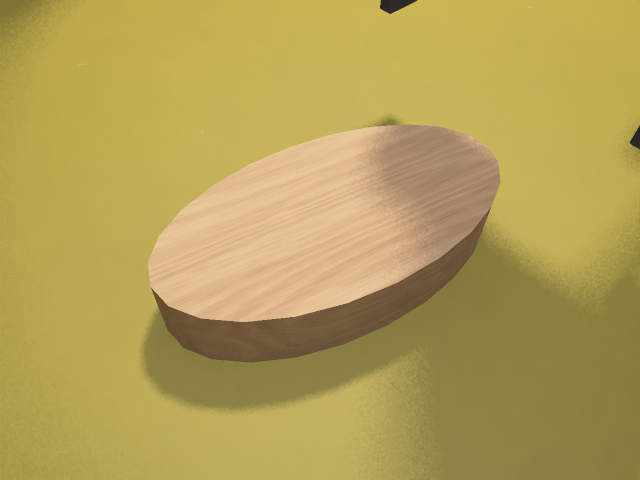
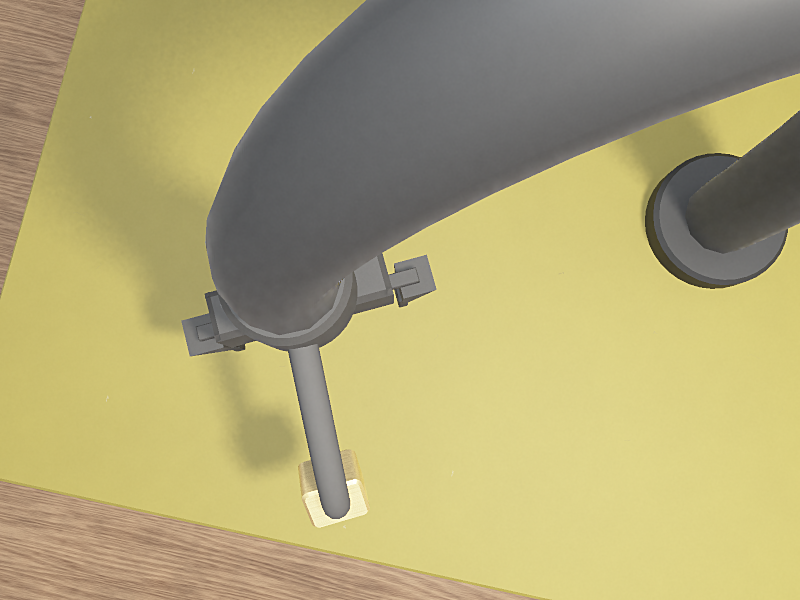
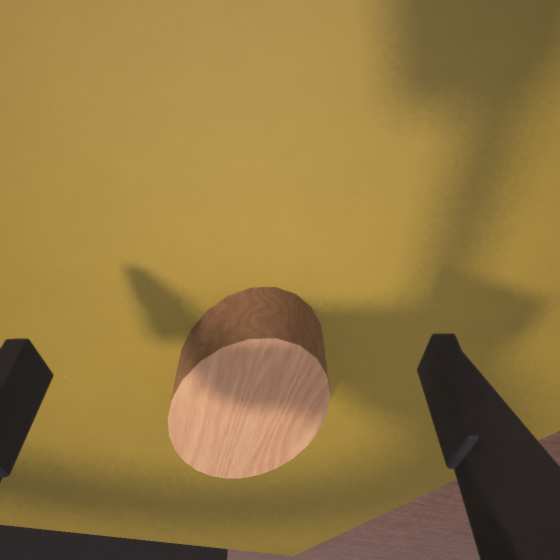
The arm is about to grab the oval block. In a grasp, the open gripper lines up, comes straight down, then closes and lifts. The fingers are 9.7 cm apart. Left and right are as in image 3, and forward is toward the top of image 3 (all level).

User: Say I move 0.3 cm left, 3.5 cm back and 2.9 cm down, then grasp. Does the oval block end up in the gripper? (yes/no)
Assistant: yes

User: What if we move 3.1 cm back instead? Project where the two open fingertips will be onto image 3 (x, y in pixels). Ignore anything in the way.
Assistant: (84, 416) and (398, 411)

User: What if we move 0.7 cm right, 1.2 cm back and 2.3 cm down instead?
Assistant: (111, 319) and (416, 315)

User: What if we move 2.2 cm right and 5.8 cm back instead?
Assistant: (172, 452) and (444, 447)

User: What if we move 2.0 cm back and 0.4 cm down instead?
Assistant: (76, 384) and (402, 379)

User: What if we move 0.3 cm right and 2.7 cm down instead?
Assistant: (88, 283) and (408, 279)

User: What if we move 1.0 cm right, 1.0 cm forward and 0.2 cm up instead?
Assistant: (65, 338) and (476, 333)
